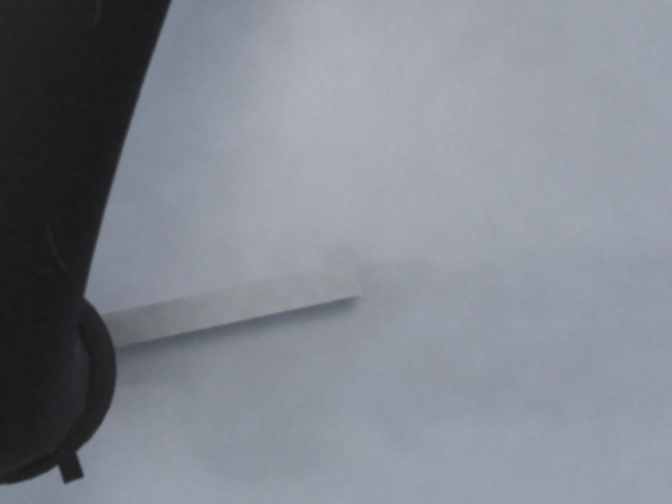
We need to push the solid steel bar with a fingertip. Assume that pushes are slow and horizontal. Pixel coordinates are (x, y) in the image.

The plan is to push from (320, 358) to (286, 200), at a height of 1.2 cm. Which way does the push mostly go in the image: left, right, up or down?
up

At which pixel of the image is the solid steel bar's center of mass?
(224, 306)

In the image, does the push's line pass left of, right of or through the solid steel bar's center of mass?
Right of it

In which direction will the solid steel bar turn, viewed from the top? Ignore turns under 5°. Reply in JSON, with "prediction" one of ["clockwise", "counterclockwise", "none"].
{"prediction": "counterclockwise"}
